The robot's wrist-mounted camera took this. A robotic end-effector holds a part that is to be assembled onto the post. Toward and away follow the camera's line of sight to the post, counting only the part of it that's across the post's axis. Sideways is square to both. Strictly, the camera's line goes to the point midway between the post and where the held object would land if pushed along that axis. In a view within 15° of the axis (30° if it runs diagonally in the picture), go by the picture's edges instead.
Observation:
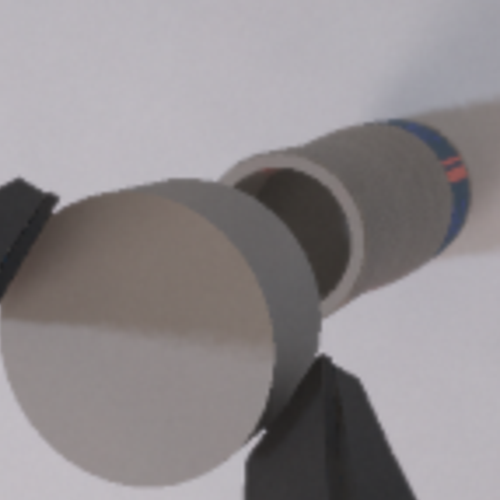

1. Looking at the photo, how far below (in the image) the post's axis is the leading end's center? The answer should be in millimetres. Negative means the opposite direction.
4.0
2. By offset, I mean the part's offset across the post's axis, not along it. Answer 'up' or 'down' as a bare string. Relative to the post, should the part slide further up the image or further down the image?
up
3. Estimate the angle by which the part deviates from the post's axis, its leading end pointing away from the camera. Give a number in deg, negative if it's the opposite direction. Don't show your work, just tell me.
0
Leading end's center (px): (191, 313)
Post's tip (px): (280, 241)
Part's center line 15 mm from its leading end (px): (140, 337)
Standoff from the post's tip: 41.3 mm
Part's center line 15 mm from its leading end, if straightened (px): (140, 337)
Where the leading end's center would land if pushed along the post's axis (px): (294, 264)
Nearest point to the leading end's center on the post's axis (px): (173, 284)
